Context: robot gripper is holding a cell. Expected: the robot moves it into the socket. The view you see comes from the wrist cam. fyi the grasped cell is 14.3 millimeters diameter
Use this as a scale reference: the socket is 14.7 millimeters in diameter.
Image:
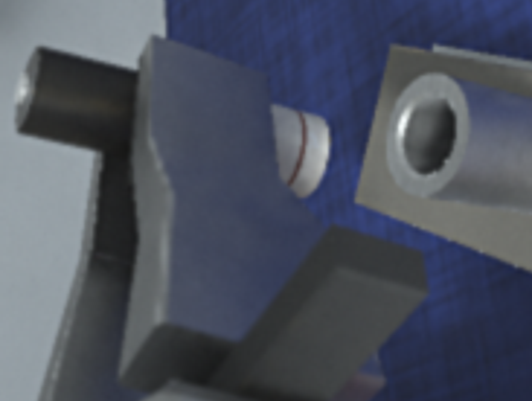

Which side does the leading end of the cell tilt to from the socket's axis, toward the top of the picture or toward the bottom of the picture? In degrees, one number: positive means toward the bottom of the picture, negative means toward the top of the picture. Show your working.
Leading end at x=310, y=157
50 mm back along its center line: x=26, y=89
If it were straight, that would be at x=37, y=108
The difference has a component of 16.3 px toward the top of the picture
At about 6.57 px/mm, that's 16.3 / 6.57 = 2.5 mm
Its back end leans asin(2.5 / 50) = 3° that way, so its leading end points toward the bottom of the picture
=> 3
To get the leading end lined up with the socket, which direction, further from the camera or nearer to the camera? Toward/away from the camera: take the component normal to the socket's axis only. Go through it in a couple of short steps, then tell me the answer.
Leading end at x=310, y=157, socket at x=425, y=134
Gap along the axis ≈ 22.8 mm
Pushed straight in, it lands at x=410, y=175
Its miss has a component of 7.1 px further from the camera
Scale that way ≈ 3.55 px/mm
Offset = 7.1 / 3.55 = 2.0 mm
=> nearer
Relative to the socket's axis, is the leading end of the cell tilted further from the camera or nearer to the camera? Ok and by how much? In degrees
10 deg nearer
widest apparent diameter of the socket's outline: 81 px
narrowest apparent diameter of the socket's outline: 52 px
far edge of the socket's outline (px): x=400, y=130
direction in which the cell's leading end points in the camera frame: [0.91, 0.22, 0.34]
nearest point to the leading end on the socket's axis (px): x=325, y=113
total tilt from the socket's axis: 10 deg
